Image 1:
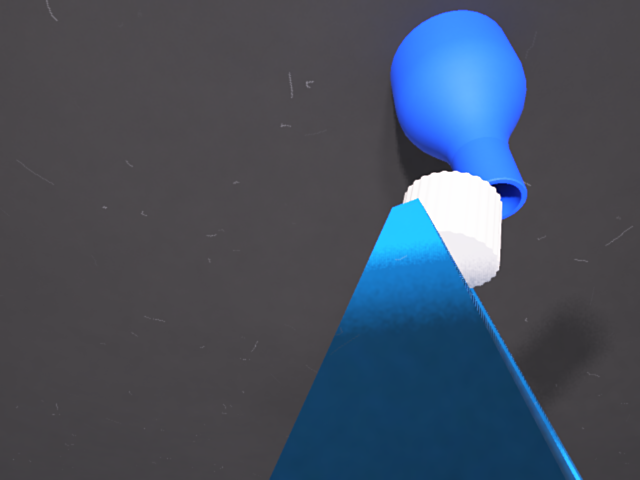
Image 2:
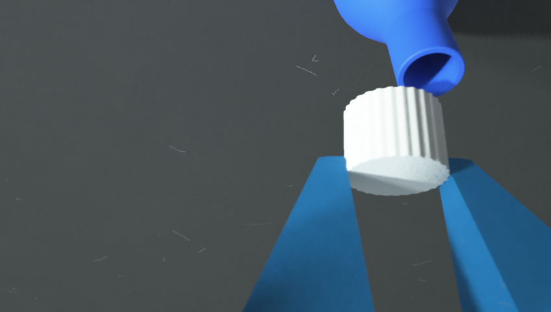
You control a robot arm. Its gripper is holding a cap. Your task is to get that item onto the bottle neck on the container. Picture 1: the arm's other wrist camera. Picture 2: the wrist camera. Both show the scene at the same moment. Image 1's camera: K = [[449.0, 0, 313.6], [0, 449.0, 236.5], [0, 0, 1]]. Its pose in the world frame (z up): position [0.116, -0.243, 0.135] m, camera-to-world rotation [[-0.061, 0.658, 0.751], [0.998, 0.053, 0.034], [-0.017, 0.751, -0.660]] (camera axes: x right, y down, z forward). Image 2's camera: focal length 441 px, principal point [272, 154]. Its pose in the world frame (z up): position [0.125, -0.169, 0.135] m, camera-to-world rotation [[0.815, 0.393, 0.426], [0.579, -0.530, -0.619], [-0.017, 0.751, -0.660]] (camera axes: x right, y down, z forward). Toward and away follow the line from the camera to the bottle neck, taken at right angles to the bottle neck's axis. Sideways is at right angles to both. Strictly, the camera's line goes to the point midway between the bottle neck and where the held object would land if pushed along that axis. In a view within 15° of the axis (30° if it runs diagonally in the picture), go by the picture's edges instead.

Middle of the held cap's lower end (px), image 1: [451, 205]
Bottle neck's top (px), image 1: [495, 201]
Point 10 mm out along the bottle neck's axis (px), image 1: [506, 234]
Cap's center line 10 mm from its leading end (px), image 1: [446, 240]
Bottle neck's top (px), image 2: [430, 75]
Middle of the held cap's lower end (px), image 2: [391, 113]
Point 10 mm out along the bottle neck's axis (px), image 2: [441, 107]
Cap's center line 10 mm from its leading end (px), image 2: [394, 153]
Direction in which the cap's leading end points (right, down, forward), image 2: [0.06, -0.90, 0.44]
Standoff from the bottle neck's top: 2.9 mm
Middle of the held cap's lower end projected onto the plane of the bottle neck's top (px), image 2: [389, 104]
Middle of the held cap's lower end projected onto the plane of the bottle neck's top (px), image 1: [448, 196]

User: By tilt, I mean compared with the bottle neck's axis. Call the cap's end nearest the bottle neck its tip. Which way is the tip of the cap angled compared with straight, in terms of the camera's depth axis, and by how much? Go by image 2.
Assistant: Toward the camera, 13°

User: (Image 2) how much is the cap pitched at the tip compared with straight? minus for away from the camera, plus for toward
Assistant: +13°

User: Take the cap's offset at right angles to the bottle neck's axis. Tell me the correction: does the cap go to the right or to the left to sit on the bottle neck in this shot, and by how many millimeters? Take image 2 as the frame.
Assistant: To the right, 10.0 millimeters

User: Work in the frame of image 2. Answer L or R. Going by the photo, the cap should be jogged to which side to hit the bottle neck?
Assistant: R

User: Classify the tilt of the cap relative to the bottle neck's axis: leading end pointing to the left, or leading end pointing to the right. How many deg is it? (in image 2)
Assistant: 9° right

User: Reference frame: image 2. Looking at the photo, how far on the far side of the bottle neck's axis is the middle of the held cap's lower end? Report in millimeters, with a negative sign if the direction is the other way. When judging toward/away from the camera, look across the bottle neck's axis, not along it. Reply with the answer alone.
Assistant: 4.8

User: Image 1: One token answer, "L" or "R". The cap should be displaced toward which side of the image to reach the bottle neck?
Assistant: R

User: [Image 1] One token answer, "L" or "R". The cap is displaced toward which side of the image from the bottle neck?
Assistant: L
